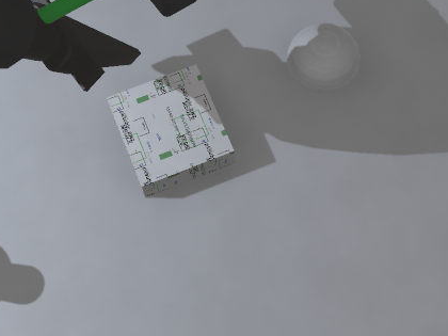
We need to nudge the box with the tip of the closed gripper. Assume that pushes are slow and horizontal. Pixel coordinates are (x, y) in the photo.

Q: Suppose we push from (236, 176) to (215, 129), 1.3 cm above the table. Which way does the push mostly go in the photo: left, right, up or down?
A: up

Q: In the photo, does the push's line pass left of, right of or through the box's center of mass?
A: Right of it

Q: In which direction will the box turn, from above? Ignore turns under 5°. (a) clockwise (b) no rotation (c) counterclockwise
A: c
